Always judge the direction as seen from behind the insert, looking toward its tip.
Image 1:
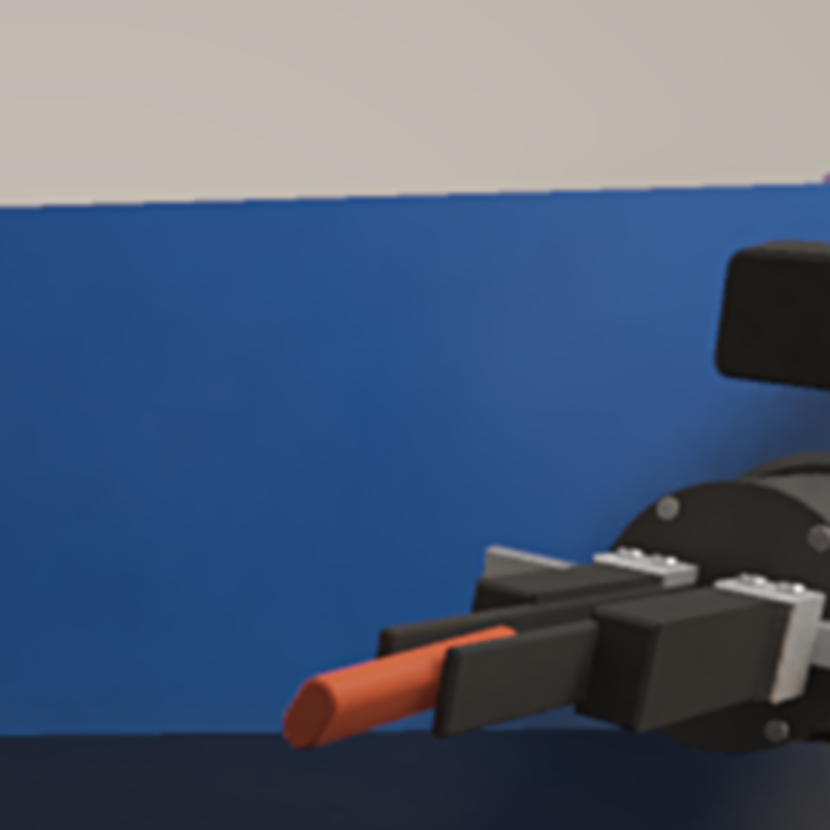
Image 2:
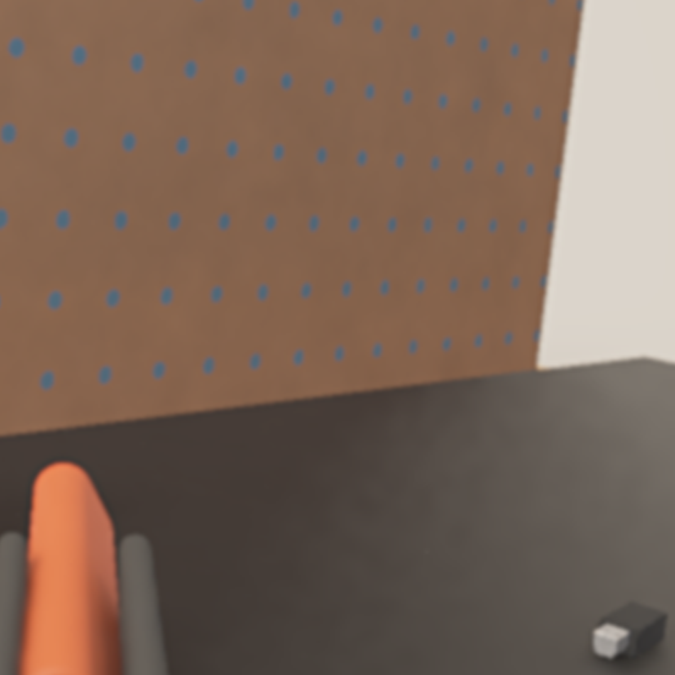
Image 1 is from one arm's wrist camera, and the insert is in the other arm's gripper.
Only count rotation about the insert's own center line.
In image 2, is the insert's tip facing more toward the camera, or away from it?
Away
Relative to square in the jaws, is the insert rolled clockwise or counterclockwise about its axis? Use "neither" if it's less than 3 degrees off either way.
Counterclockwise
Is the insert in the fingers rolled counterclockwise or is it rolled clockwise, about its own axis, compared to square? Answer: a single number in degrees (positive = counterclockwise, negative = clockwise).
27
